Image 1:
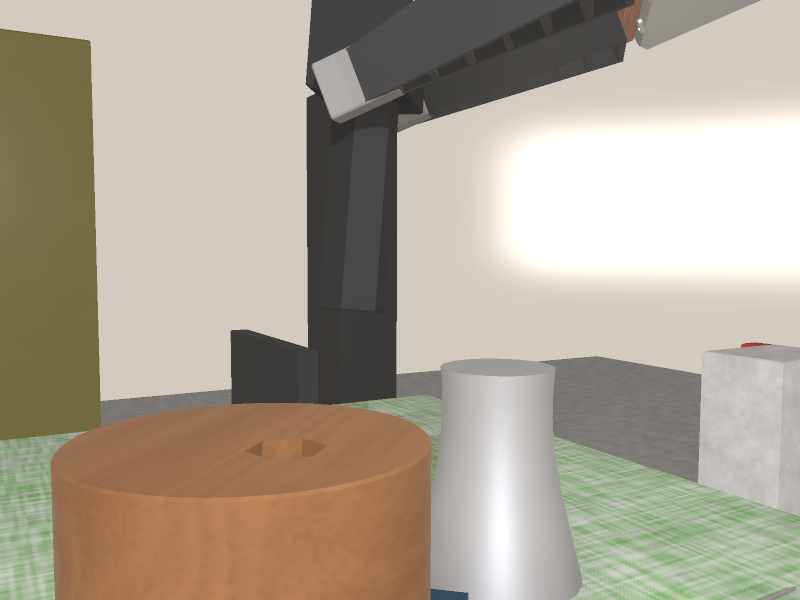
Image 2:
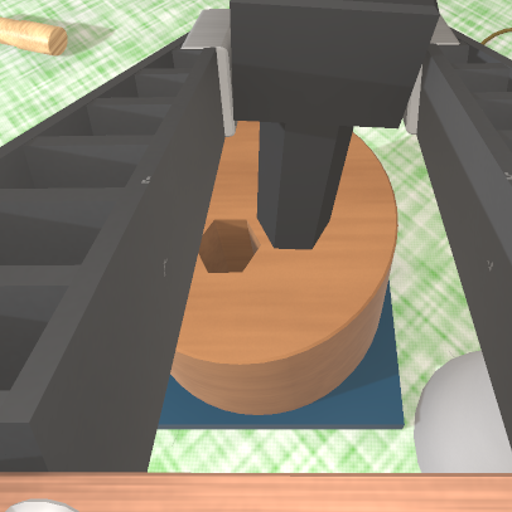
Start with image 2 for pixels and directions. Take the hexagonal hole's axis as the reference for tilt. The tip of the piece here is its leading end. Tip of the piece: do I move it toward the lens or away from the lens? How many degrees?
Toward the lens, 4°
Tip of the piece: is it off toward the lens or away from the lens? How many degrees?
Away from the lens, 4°
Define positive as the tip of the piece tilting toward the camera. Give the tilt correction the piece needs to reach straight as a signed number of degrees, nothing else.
4
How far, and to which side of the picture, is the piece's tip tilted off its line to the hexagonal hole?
5° to the left
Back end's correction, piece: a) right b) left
b
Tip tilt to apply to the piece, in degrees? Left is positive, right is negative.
-5°
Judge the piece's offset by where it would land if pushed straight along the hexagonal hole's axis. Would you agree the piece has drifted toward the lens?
Yes
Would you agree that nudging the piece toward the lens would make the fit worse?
Yes
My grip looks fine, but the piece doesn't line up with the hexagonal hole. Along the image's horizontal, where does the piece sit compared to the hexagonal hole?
To the right of it.
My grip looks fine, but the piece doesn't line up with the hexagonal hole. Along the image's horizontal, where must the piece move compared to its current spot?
To the left of it.
